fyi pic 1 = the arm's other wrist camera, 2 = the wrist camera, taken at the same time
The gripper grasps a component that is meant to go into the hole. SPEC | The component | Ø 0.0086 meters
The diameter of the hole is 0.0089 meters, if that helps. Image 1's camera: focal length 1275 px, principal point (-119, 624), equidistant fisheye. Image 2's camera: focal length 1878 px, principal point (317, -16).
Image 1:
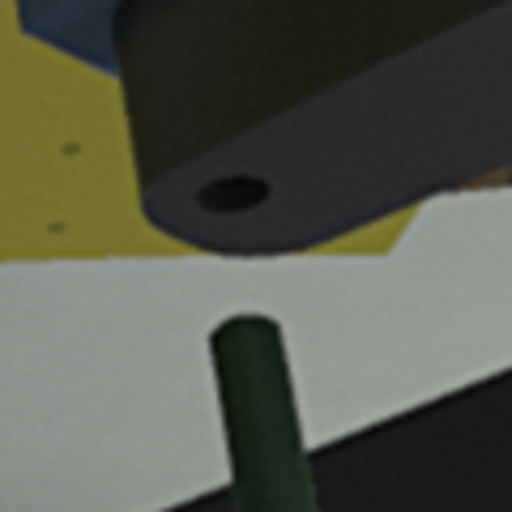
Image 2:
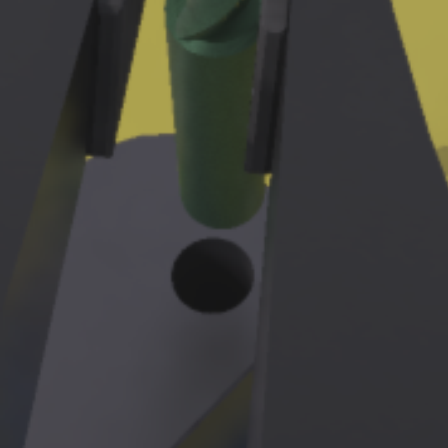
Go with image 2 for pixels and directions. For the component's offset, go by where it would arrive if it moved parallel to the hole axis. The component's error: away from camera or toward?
Away from the camera.
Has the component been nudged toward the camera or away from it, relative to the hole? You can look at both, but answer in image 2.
Away from it
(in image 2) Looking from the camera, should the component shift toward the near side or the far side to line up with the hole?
Near side
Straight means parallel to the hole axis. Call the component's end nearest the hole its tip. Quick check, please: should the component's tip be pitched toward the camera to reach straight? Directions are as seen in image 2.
Yes
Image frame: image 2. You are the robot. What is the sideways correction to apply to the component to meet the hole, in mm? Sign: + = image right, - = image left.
-1 mm
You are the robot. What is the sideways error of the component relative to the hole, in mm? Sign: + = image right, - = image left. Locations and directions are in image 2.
+1 mm
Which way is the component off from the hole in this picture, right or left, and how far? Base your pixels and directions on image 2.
Right, 1 mm
